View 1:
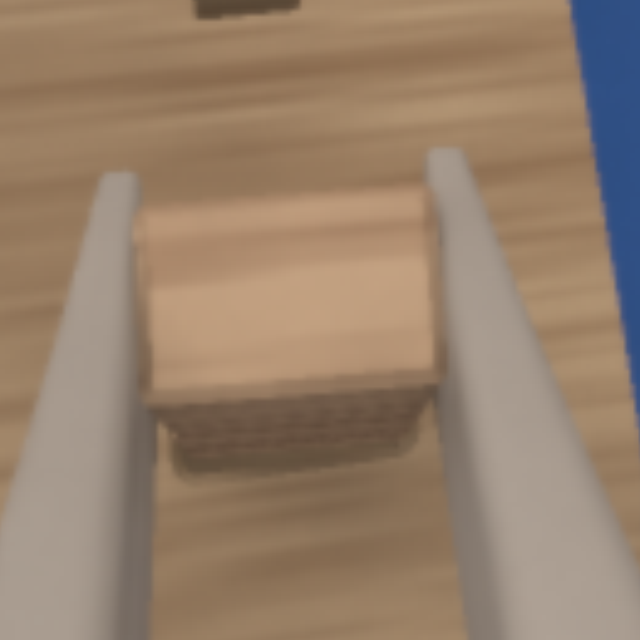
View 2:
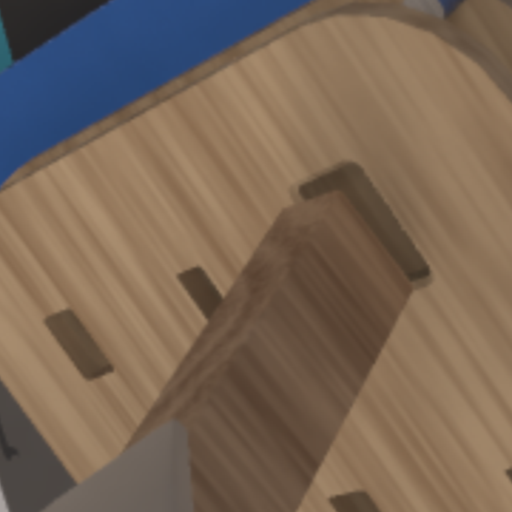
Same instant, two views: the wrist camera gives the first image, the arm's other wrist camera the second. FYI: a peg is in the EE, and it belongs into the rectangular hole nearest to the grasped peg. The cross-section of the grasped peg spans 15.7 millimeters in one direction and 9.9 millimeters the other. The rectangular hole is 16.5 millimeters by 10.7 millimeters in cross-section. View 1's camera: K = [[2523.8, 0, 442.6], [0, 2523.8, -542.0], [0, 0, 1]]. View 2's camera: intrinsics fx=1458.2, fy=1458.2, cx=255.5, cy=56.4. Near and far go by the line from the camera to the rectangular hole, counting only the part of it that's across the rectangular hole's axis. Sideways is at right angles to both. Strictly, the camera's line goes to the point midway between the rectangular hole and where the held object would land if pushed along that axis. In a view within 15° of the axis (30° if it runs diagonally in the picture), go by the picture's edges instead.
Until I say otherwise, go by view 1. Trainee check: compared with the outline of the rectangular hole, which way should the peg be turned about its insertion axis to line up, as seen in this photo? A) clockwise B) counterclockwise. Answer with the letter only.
B
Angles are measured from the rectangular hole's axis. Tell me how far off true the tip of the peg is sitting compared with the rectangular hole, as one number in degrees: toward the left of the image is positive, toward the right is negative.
-8°
